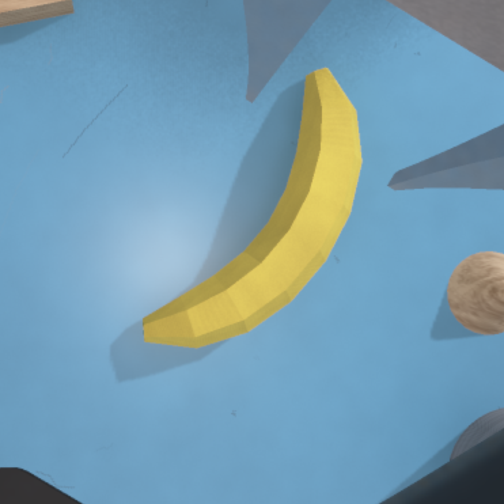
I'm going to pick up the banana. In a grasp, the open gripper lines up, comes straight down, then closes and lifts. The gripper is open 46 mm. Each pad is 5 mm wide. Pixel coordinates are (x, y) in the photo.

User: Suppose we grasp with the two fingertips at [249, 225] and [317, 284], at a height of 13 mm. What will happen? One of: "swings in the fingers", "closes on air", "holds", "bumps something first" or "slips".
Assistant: holds
